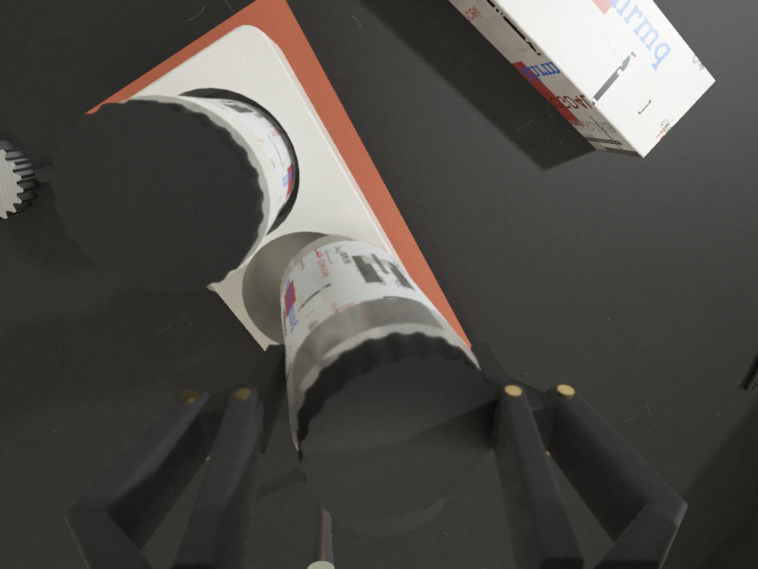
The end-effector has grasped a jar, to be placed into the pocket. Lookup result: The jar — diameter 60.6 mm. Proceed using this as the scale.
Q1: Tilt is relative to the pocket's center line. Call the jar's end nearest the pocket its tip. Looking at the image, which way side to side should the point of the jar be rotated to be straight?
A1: Right

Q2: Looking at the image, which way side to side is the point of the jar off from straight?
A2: Left

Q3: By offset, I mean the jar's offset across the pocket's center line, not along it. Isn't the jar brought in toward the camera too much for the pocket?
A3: Yes

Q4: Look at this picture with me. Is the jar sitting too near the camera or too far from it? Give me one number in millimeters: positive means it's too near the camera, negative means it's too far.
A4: +9 mm

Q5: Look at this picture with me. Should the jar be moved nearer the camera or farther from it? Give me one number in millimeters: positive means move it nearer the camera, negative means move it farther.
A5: -9 mm

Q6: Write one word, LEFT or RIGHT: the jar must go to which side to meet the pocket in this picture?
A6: LEFT

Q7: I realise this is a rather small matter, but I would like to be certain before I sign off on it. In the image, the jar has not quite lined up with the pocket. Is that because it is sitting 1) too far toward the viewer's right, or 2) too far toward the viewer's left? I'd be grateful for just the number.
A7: 1

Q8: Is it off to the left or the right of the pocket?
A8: right
